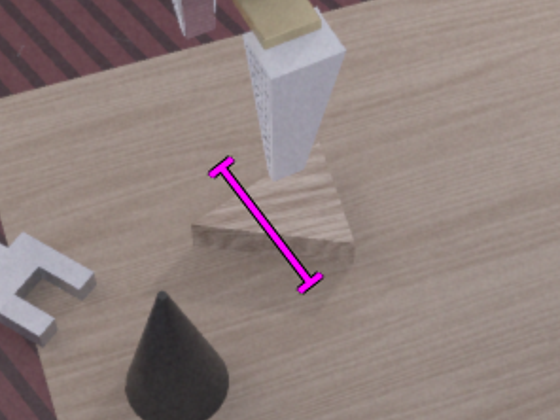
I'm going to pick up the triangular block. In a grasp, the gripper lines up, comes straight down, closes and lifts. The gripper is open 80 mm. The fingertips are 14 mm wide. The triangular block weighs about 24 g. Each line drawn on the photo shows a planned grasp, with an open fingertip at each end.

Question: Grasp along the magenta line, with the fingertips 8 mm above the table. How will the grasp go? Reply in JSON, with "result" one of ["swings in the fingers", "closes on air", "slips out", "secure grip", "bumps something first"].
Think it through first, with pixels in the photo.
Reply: Open fingertips: (221, 167) and (310, 282)
Way in: clear.
The fingers overlap it by 10 mm from their tips.
Width at the pads: 37 mm
Once gripped, the pads press on it about 25° from head-on.
Weight: about 24 g
Center of mass: (288, 213), 12 mm horizontally from the middle of where it's gripped
The pads can hold that.
Answer: {"result": "secure grip"}
